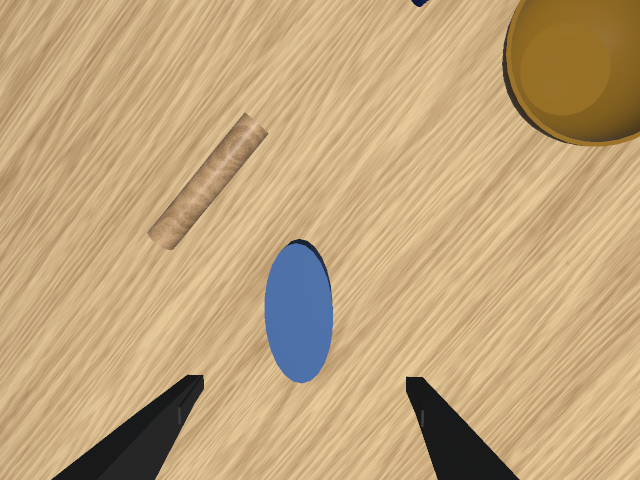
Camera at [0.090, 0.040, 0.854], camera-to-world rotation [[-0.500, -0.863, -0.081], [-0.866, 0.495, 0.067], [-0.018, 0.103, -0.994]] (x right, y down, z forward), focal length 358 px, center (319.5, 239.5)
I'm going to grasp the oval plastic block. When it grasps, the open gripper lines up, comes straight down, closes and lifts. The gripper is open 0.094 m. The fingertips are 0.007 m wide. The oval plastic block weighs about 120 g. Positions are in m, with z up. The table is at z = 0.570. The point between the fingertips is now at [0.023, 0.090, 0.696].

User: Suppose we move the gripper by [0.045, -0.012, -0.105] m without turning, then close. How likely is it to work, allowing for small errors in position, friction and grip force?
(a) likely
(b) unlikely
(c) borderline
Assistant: c

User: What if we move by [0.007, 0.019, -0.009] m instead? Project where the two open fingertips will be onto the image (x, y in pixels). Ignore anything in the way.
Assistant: [170, 379] and [361, 381]

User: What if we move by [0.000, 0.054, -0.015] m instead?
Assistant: [125, 416] and [307, 418]

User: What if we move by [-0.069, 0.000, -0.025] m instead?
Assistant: [285, 463] and [456, 465]

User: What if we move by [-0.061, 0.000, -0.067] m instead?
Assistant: [286, 408] and [428, 409]

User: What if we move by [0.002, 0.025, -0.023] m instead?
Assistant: [177, 379] and [353, 381]

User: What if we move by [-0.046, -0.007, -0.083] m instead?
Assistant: [286, 372] and [420, 373]

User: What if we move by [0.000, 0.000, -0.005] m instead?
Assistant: [207, 376] and [403, 378]

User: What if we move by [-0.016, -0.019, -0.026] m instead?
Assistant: [265, 366] and [441, 367]
